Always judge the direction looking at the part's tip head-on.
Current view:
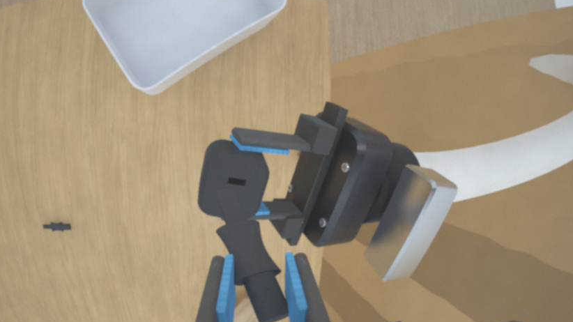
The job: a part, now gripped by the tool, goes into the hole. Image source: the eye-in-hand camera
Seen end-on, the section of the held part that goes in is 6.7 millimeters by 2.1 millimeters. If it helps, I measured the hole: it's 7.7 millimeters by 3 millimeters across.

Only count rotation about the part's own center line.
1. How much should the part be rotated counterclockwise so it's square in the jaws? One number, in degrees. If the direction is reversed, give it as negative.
-17
